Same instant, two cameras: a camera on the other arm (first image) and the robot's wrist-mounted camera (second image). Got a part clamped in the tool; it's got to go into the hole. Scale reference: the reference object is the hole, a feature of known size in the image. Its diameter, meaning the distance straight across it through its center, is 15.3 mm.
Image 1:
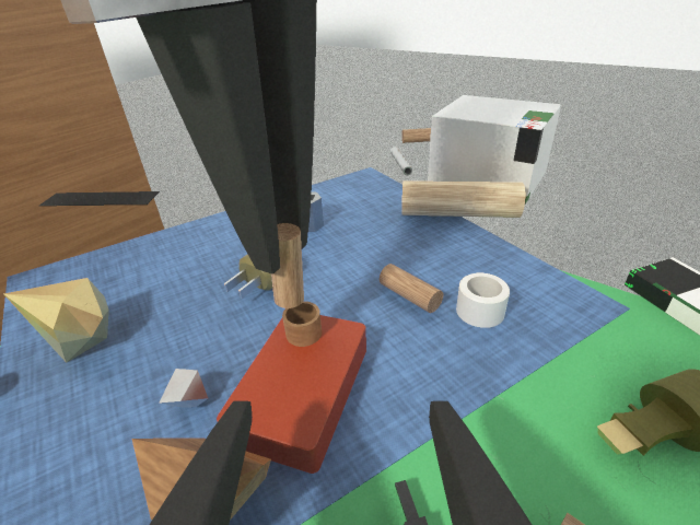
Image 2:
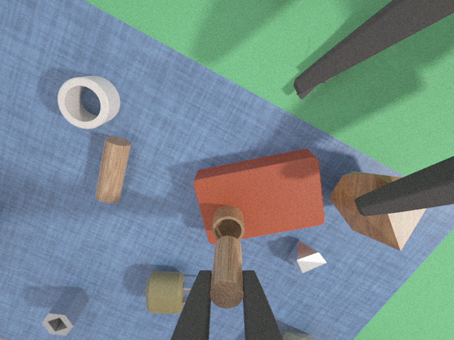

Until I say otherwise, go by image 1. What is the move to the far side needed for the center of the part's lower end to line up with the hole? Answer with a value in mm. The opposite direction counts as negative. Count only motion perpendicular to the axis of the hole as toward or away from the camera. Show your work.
Image 1: tip at (289, 298), hole at (301, 313)
Image 2: tip at (227, 247), hole at (228, 230)
Let g be the gap along the axis, d the offset away from image 1's camera, and s the offset to the right in image 1
s ≈ -4.6 mm
In image 1 it looks 8.3 mm out along the axis: 0.75 g + 0.66 d + 0.01 s = 8.3
In image 2 it looks -0.2 mm across the axis (right is positive): -0.75 d - 0.66 s = -0.2
Solving: g = 7.3 mm, d = 4.3 mm
Final answer: -4.3
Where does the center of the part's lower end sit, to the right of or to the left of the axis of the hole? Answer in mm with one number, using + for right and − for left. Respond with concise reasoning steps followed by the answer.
Tip at (289, 298), hole at (301, 313)
Gap along the axis ≈ 7.2 mm
Pushed straight in, it lands at (291, 309)
Its miss has a component of 9.4 px left
Scale that way ≈ 2.02 px/mm
Offset = 9.4 / 2.02 = 4.7 mm
Final answer: -4.7
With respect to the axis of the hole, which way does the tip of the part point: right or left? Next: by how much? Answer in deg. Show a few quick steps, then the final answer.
Tip at (289, 298)
30 mm back along its center line: (285, 248)
If it were straight, that would be at (280, 247)
The difference has a component of 4.1 px right
At about 2.23 px/mm, that's 4.1 / 2.23 = 1.8 mm
Its tail end leans asin(1.8 / 30) = 3° that way, so its tip points left
Final answer: 3° left
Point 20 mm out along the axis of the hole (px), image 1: (296, 281)
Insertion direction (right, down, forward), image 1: [0.06, 0.82, 0.57]
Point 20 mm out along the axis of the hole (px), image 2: (228, 251)
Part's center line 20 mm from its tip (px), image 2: (227, 269)
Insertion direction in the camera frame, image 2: [0.00, -0.35, 0.94]
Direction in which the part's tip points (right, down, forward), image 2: [0.02, -0.28, 0.96]
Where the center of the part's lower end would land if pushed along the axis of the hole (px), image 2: (227, 240)
